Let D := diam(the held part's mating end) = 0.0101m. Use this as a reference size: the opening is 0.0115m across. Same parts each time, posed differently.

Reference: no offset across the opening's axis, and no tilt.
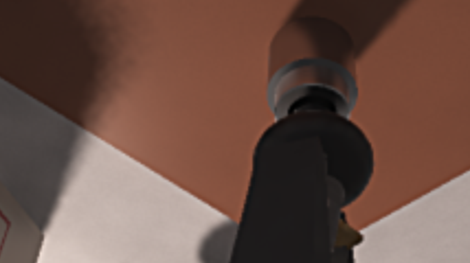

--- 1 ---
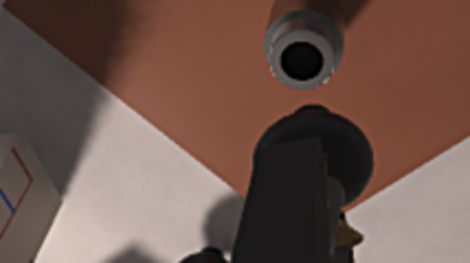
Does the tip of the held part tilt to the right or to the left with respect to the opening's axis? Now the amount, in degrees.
4.7° left

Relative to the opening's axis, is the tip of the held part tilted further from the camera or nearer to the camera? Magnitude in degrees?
6.5° nearer

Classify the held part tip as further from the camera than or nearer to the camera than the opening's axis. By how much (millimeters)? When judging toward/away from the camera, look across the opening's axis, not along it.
2 mm nearer

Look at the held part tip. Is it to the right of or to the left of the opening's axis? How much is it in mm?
4 mm right
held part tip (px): (312, 120)
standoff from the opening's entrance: 28 mm

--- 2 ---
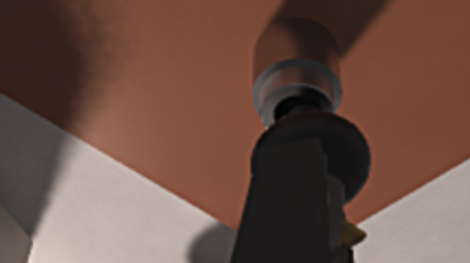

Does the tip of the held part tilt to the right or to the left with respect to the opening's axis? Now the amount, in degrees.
2.6° left

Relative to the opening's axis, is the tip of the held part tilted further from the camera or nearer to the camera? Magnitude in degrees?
0.4° further

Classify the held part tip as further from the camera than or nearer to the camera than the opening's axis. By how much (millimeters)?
0 mm

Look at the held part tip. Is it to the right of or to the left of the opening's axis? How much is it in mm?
2 mm right
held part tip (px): (305, 121)
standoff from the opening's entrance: 3 mm

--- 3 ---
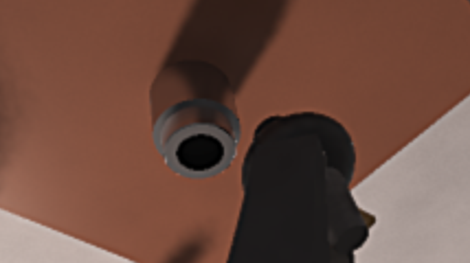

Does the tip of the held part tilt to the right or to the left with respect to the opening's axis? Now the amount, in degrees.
14.7° left

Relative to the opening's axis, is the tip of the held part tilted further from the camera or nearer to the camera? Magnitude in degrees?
2.0° further

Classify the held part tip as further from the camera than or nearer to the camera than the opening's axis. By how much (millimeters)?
4 mm nearer

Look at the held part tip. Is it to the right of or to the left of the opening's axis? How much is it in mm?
17 mm right
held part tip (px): (272, 133)
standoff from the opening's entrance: 3 mm

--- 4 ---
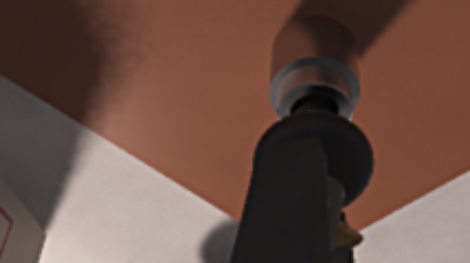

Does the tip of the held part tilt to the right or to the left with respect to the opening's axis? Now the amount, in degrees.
0.3° right

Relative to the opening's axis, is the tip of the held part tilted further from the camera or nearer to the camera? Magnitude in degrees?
0.3° nearer

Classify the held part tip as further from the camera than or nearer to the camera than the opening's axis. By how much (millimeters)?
0 mm

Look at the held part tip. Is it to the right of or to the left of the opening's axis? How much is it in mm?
0 mm
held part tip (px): (313, 119)
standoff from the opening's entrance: 2 mm

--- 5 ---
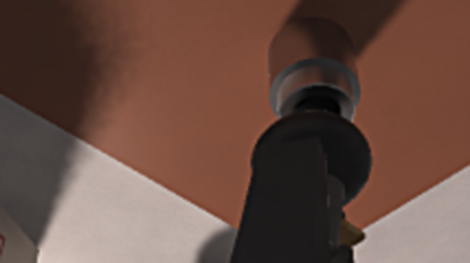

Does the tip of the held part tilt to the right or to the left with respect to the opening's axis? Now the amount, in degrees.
0.0°

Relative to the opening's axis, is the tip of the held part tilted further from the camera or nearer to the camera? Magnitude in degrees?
0.0°

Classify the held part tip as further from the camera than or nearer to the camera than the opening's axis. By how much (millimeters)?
1 mm further

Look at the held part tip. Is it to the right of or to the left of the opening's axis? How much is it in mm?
2 mm left
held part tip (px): (307, 120)
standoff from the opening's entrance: 1 mm

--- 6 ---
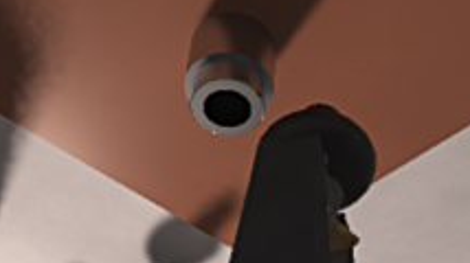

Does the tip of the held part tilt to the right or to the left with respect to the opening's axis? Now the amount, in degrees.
5.5° right

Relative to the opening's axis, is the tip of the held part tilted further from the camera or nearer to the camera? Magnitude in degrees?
0.5° further

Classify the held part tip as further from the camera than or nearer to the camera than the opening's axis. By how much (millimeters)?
1 mm nearer

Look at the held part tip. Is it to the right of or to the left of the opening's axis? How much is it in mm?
22 mm right
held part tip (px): (320, 120)
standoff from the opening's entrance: 4 mm
